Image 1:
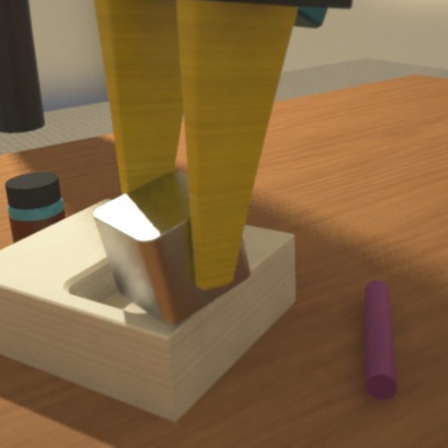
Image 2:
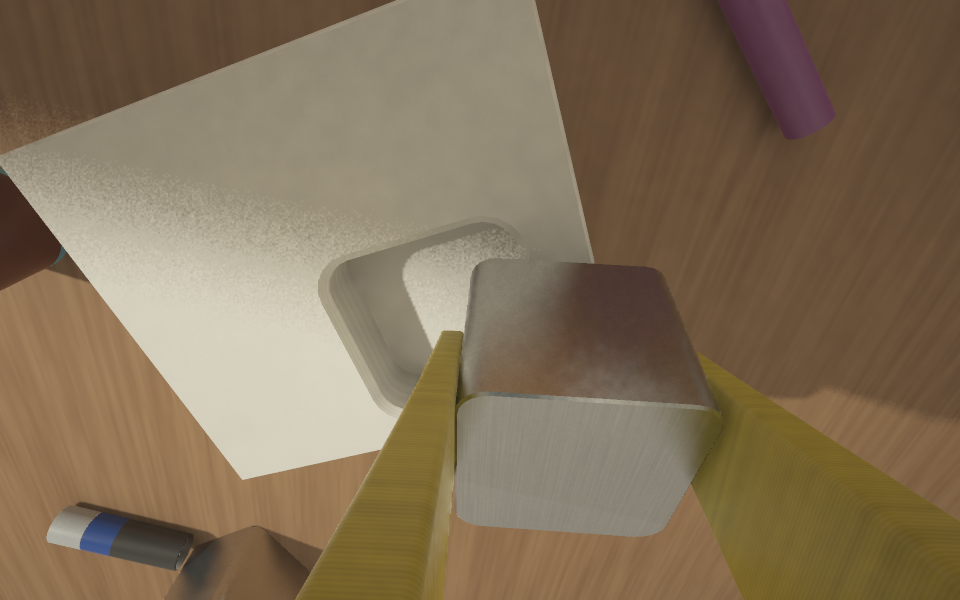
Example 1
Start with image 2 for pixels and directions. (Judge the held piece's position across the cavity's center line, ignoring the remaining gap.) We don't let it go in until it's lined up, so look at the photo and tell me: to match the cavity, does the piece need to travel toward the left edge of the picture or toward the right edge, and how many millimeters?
Toward the left edge, 26.5 mm
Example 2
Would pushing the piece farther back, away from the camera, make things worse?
No
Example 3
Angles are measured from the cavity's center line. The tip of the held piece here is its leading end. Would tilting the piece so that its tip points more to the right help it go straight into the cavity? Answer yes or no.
no
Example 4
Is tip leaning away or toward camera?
toward
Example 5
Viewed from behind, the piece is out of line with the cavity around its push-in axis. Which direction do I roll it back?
Counterclockwise
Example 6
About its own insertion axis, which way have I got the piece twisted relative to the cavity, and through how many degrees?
Clockwise, through 20 degrees.
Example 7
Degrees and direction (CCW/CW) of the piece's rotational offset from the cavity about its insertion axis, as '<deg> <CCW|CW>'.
20 CW
